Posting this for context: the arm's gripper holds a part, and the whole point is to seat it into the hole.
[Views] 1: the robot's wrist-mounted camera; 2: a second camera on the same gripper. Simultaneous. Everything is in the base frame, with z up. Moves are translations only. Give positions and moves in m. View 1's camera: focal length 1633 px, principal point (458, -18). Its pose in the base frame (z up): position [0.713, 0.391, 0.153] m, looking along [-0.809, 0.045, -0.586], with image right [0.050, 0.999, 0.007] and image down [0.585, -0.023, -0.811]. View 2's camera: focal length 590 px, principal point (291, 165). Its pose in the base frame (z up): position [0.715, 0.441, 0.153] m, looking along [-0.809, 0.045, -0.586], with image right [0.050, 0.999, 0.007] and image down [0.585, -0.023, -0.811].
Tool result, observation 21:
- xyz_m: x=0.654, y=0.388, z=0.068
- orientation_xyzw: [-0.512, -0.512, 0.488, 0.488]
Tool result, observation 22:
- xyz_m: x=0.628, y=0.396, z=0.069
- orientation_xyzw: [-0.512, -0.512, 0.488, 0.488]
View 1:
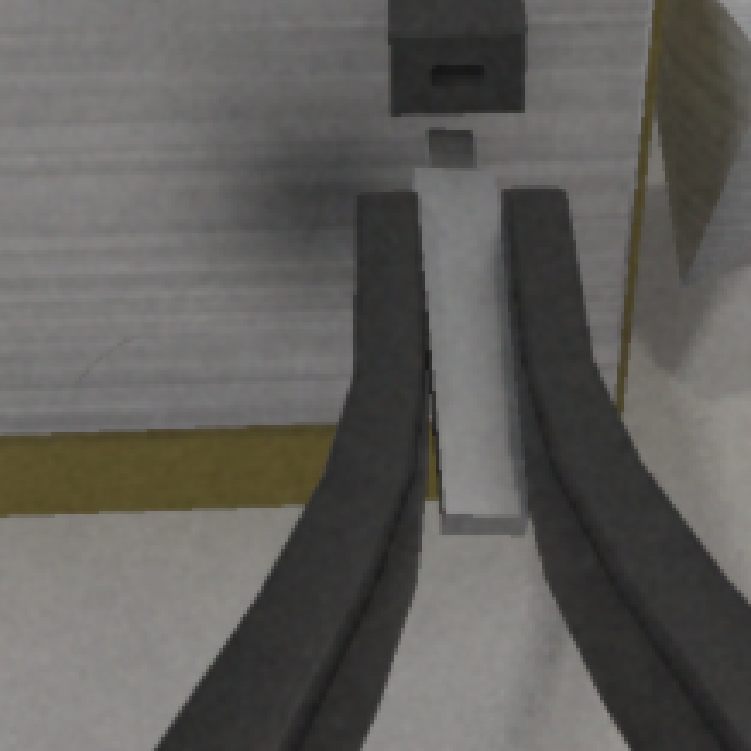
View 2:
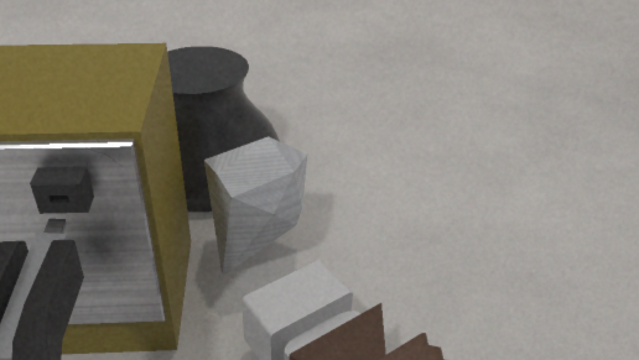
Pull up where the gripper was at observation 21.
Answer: x=0.654, y=0.388, z=0.068
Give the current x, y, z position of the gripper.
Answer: x=0.628, y=0.396, z=0.069
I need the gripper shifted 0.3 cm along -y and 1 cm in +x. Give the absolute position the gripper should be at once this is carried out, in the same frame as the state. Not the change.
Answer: x=0.638, y=0.393, z=0.069
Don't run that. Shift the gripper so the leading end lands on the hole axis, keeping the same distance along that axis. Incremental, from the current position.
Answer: x=0.000, y=0.001, z=0.004
